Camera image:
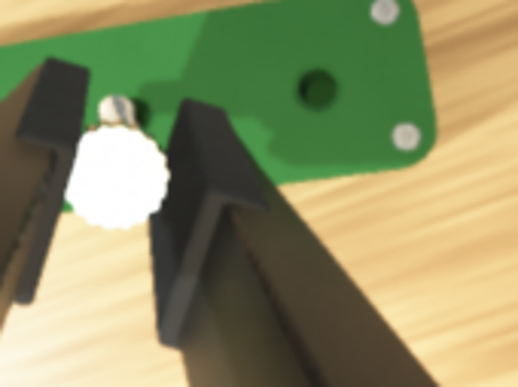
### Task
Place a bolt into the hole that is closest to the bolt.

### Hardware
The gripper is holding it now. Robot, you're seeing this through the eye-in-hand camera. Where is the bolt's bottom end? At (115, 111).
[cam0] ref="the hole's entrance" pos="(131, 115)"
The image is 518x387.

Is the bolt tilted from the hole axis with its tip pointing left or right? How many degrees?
left, 13°

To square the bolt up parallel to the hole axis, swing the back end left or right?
left

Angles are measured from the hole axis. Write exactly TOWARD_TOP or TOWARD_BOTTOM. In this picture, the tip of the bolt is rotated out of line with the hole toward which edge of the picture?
TOWARD_TOP

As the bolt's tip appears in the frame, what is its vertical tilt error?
Tip tilted up

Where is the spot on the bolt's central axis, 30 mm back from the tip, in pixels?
(115, 158)

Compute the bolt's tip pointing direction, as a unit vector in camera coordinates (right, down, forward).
[0.00, -0.18, 0.98]

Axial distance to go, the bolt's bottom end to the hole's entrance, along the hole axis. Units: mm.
Can't tell exactly from nearly end-on: roughly 0 to 20 mm. A look from the side would help.

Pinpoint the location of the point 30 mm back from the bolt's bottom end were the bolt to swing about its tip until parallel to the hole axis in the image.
(66, 100)

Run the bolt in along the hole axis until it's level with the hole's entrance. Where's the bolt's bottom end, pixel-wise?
(126, 113)

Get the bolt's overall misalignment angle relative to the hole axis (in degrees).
22°
